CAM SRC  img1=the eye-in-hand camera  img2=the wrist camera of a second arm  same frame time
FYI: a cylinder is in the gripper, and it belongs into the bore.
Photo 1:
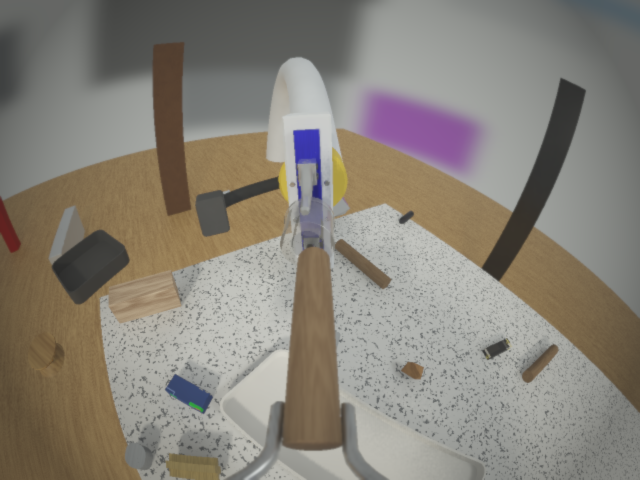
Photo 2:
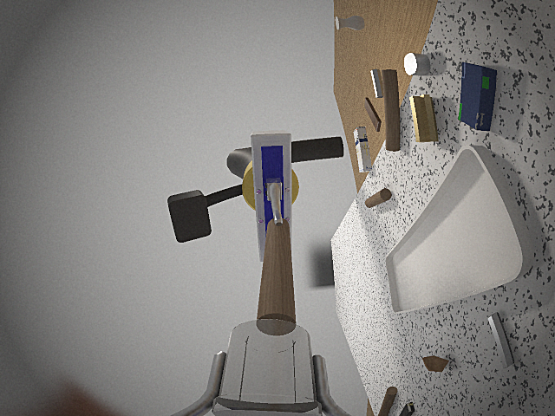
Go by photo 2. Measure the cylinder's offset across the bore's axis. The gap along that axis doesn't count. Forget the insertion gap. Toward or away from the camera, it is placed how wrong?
Too far away from the camera
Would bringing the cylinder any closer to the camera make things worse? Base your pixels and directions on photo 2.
No
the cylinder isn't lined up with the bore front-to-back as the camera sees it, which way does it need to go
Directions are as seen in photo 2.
forward, toward the camera
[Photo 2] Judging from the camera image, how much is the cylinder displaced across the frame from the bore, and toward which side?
2 mm toward the right
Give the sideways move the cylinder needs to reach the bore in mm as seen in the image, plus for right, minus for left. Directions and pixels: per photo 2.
-2 mm
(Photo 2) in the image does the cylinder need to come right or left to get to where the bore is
left
